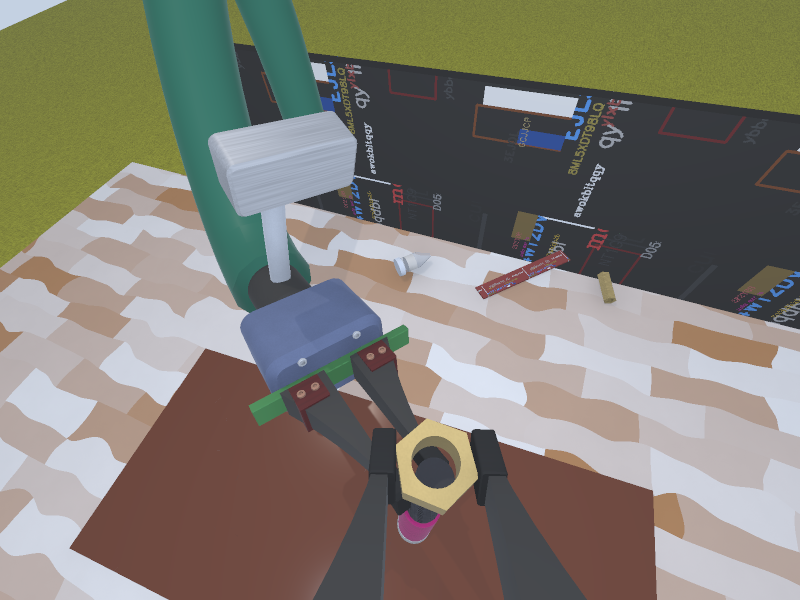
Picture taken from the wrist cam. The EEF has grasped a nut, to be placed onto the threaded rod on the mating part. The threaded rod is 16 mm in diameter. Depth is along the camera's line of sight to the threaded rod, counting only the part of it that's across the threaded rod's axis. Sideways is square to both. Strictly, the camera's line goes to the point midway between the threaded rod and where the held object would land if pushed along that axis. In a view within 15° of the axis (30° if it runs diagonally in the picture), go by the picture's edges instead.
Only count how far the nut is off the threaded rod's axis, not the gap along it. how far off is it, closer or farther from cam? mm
closer, 1.1 mm

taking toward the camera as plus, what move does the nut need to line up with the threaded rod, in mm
-1.1 mm

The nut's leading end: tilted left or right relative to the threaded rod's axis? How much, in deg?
right, 1 deg

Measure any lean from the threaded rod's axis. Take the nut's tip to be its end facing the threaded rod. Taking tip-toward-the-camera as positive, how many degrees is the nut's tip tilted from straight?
-7 degrees

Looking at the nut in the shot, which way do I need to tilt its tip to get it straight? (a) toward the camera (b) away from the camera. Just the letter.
a
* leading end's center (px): (433, 469)
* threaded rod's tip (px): (435, 477)
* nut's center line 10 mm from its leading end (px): (435, 463)
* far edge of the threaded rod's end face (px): (442, 460)
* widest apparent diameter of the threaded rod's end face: 40 px
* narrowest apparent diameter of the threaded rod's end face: 36 px
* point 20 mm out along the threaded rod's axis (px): (443, 459)
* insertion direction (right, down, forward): [-0.07, 0.67, 0.74]
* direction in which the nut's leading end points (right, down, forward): [0.00, 0.59, 0.81]
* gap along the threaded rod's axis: 9.2 mm
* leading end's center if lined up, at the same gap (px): (438, 469)
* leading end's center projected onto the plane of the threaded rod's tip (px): (429, 477)
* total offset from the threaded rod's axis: 2.1 mm
